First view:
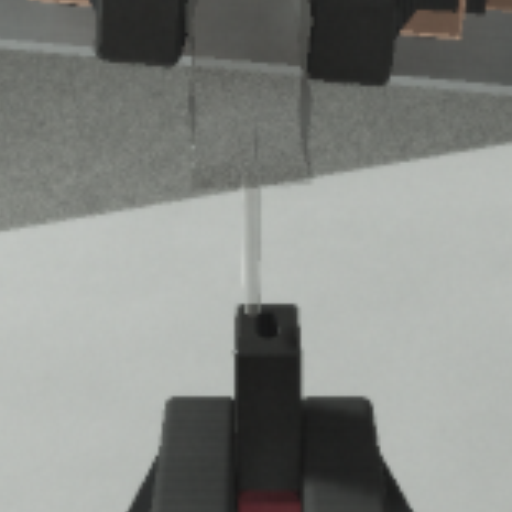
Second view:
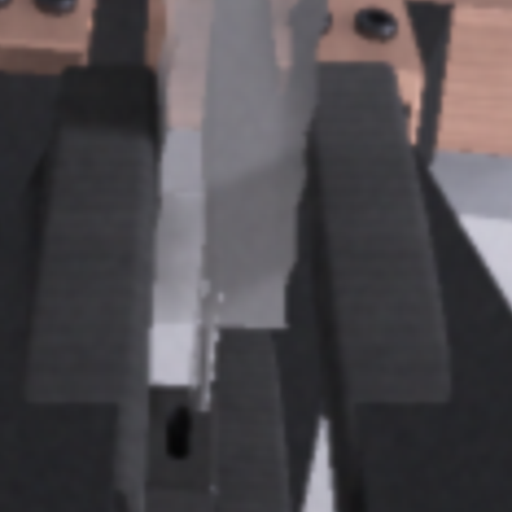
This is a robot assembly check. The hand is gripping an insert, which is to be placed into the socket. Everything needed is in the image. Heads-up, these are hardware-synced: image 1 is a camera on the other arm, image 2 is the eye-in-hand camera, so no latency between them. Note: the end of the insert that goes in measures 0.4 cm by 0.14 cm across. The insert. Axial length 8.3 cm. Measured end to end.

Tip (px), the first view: (252, 305)
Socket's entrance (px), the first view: (267, 324)
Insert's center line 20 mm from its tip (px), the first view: (248, 82)
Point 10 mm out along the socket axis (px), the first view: (265, 220)
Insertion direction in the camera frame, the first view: [0.02, 0.98, 0.21]
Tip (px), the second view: (198, 388)
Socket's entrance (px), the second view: (178, 431)
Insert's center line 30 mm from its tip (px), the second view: (233, 72)
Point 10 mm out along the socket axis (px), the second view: (188, 328)
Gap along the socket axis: 3 mm
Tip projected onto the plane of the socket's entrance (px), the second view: (195, 415)
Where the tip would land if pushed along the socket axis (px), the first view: (252, 333)

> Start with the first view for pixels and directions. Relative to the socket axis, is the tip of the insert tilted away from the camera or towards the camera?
Towards

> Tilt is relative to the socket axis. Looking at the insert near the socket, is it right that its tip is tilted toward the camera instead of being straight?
Yes

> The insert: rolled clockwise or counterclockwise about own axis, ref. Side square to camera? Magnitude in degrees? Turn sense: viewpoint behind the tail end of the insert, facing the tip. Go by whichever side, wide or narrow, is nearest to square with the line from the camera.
Unclear from this view: probably between 10.0 degrees clockwise and 23.0 degrees counterclockwise. A closer look or another angle would help.

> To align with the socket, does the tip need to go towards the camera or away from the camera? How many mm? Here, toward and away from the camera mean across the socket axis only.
Away, 1 mm

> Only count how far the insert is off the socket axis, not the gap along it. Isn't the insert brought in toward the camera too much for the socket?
Yes

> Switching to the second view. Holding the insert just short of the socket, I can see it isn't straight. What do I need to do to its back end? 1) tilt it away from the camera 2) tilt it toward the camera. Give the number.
1

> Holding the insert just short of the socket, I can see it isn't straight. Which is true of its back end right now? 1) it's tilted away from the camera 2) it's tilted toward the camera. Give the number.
2
